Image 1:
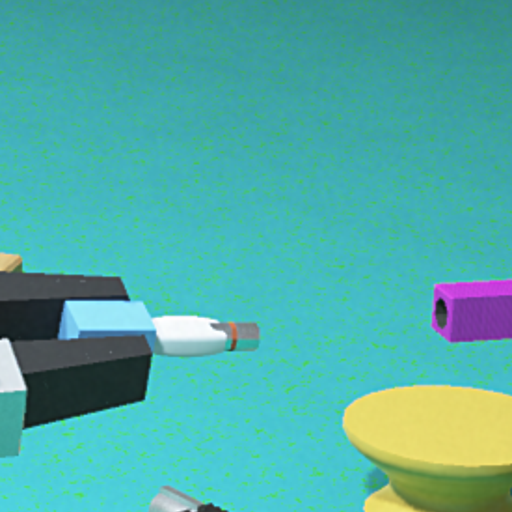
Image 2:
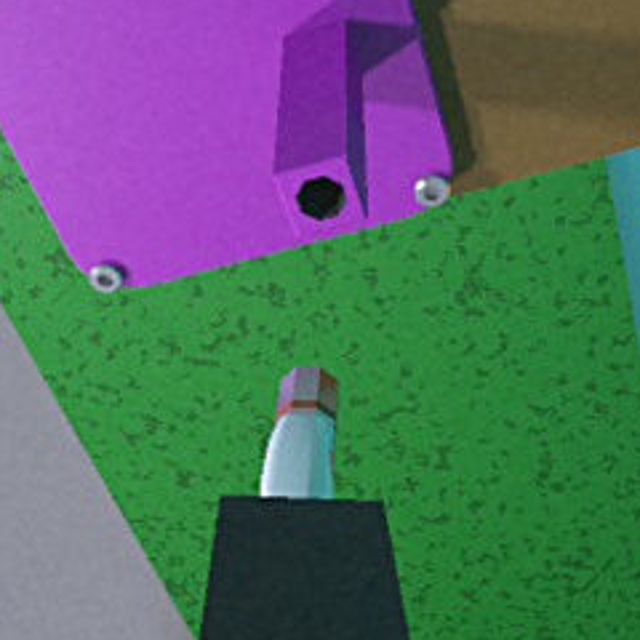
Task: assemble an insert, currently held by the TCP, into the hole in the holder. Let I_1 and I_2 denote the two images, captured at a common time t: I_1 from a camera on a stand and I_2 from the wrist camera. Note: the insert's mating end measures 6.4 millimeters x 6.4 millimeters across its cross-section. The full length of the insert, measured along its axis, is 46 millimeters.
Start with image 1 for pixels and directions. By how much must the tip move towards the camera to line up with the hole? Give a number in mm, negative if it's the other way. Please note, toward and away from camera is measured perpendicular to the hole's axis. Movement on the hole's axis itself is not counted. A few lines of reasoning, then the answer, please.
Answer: Image 1: tip at [255, 336], hole at [441, 313]
Image 2: tip at [310, 387], hole at [321, 198]
Let g be the gap along the axis, d the offset away from image 1's camera, and s the offset downward in image 1
s ≈ 2.8 mm
In image 1 it looks 43.8 mm out along the axis: 0.92 g + 0.4 d = 43.8
In image 2 it looks -0.9 mm across the axis (right is positive): 0.62 d + 0.79 s = -0.9
Solving: g = 49.8 mm, d = -5.0 mm
So: -5.0
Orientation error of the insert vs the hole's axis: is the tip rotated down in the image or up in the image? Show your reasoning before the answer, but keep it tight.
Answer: Tip at [255, 336]
30 mm back along its center line: [133, 336]
If it were straight, that would be at [132, 344]
The difference has a component of 7.5 px up in the image
At about 4.36 px/mm, that's 7.5 / 4.36 = 1.7 mm
Its tail end leans asin(1.7 / 30) = 3° that way, so its tip points down in the image
So: Down
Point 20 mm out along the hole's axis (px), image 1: [364, 318]
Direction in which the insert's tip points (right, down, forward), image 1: [0.92, -0.01, 0.38]
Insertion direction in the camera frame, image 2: [0.03, -0.66, 0.75]
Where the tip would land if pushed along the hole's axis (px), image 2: [315, 164]
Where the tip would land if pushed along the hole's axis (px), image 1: [450, 324]
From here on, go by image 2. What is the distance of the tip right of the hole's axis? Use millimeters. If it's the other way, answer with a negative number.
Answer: -0.9
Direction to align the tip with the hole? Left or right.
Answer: Right
